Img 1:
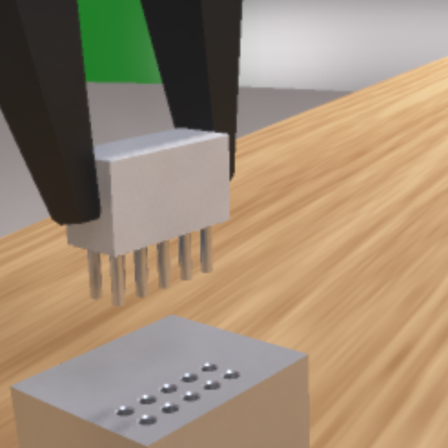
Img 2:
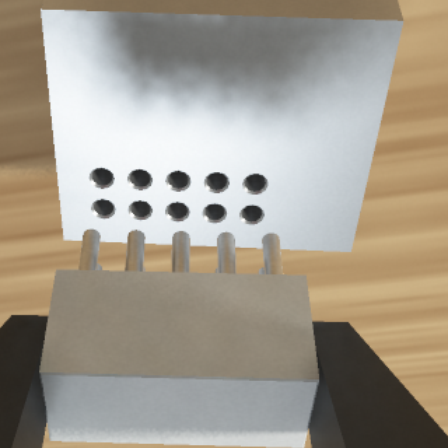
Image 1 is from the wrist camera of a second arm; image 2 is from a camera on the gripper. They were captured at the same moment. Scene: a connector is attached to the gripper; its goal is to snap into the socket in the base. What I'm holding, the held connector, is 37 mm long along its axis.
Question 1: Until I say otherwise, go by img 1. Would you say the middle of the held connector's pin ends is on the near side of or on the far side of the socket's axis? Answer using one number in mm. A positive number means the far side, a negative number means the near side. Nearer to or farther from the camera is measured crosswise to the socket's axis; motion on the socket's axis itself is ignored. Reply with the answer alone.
6.9
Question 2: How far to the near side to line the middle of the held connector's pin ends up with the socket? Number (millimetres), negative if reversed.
6.9
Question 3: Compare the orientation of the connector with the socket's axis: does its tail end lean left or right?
Right
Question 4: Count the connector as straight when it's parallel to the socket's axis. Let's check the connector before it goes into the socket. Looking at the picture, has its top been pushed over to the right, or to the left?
Right
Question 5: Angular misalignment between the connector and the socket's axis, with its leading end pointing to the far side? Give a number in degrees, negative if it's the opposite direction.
-1
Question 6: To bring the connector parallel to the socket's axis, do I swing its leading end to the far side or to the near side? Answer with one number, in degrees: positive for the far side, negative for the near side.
1
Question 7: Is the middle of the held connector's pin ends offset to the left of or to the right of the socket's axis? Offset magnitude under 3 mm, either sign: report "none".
Left
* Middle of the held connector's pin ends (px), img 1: [153, 283]
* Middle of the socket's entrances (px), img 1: [179, 392]
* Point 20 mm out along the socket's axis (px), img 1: [174, 321]
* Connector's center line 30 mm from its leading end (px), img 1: [149, 168]
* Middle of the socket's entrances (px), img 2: [177, 196]
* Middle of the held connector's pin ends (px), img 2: [180, 254]
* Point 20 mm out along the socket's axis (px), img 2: [173, 259]
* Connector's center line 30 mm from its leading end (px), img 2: [178, 380]
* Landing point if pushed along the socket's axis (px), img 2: [186, 164]
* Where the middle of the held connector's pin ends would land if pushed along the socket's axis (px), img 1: [161, 382]
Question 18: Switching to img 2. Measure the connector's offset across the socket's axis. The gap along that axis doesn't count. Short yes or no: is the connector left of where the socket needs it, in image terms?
No
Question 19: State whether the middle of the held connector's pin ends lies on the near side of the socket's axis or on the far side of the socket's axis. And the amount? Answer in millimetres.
Near side, 8.2 mm
